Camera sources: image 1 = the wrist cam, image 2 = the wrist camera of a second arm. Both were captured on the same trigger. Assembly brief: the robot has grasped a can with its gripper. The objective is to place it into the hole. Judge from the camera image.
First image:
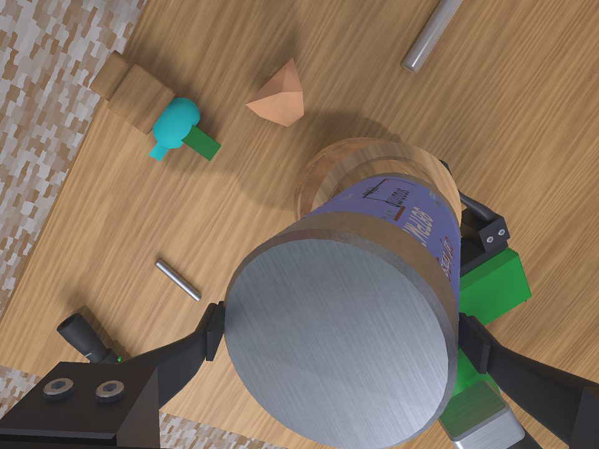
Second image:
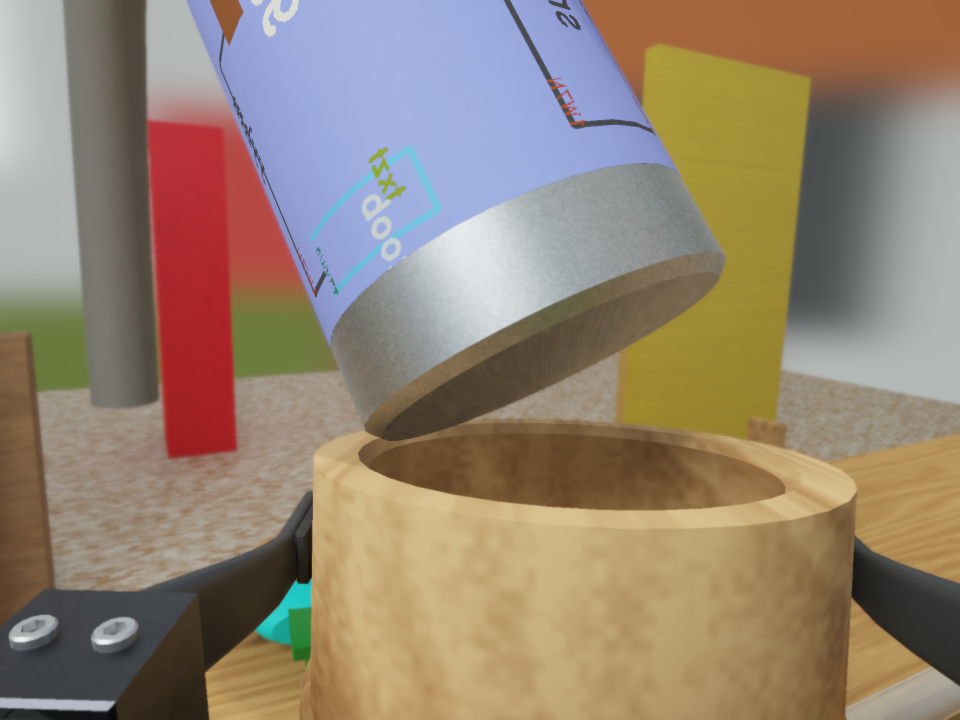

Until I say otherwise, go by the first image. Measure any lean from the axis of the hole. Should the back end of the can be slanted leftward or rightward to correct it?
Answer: It should be slanted rightward.
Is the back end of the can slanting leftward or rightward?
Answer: It slants leftward.
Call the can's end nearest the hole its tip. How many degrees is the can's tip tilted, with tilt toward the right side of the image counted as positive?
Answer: 29°
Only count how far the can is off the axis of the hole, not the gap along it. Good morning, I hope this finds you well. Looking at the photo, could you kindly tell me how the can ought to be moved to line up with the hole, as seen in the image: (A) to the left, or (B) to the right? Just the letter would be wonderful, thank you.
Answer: B
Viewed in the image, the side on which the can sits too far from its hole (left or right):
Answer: Left
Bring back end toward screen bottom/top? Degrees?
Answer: Toward screen top, 2°
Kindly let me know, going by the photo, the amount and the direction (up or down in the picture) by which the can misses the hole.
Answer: Down, 3.1 mm
